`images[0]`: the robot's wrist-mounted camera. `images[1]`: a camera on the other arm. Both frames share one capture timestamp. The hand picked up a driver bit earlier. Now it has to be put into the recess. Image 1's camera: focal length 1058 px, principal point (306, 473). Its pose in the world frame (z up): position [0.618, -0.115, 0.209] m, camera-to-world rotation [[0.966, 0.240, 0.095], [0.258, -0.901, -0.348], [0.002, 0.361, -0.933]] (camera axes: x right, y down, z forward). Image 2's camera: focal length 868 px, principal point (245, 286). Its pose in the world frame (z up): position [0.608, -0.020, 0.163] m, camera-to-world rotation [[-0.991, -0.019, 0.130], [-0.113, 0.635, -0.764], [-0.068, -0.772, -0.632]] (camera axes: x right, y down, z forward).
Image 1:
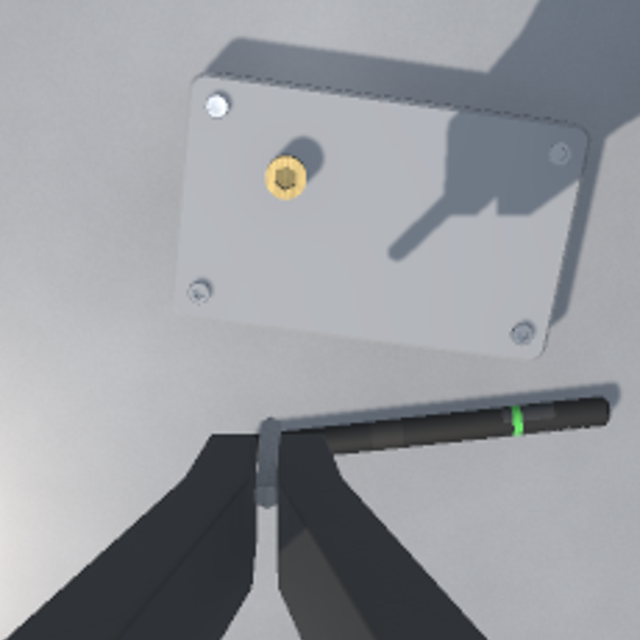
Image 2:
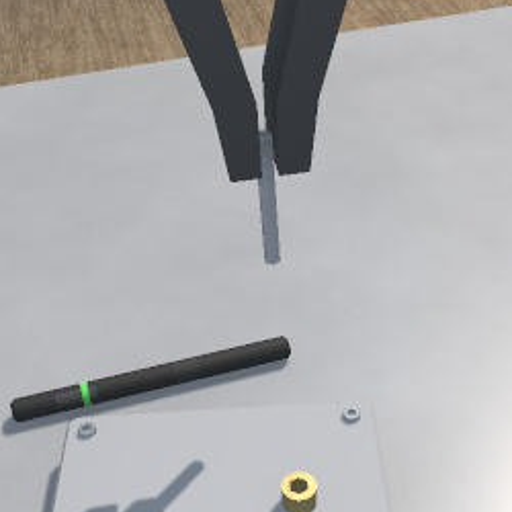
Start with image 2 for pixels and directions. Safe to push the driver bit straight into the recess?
No. Twist the driver bit 7° clockwise, as seen from its tail end. Move the driver bit 3.0 mm right and 35.6 mm toward the camera. Then push it straight in.
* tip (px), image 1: (270, 426)
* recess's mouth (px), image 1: (285, 178)
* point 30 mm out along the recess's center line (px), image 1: (282, 198)
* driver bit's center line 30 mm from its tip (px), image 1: (267, 492)
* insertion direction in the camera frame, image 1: [0.00, -0.36, 0.93]
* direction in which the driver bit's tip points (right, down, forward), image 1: [-0.02, -0.34, 0.94]
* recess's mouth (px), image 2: (298, 485)
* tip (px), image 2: (272, 260)
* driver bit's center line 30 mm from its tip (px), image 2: (263, 141)
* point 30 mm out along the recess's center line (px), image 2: (294, 386)
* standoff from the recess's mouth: 32.7 mm
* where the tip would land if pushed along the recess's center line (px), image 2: (279, 367)
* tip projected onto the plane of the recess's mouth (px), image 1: (275, 371)
